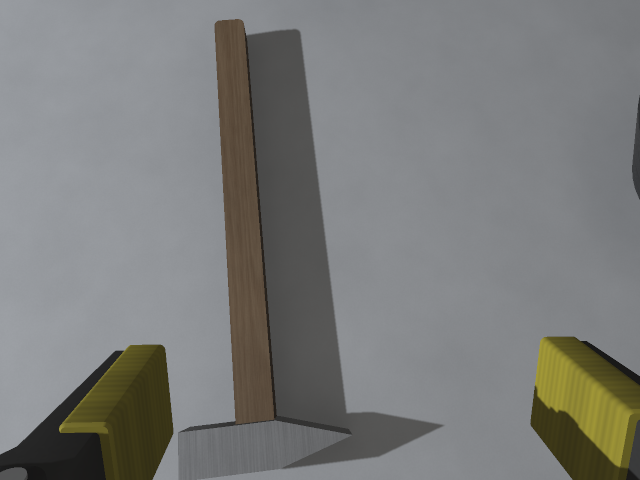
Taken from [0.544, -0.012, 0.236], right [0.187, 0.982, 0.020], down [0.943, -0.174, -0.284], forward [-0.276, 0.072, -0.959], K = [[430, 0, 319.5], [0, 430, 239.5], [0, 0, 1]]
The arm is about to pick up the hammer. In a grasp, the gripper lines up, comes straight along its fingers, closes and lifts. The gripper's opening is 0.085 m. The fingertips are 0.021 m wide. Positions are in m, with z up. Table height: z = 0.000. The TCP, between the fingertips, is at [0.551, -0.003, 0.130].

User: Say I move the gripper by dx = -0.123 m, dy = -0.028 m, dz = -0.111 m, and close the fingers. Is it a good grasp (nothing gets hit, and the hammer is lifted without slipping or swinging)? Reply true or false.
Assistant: false

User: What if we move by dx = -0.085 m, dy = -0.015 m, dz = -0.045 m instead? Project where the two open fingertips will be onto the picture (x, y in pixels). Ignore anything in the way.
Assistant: [148, 160] and [369, 158]

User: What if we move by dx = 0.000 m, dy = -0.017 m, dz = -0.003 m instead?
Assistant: [101, 404] and [460, 396]

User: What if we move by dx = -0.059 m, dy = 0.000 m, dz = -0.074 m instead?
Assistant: [211, 240] and [406, 237]

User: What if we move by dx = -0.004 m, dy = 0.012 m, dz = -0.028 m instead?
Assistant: [237, 364] and [520, 358]
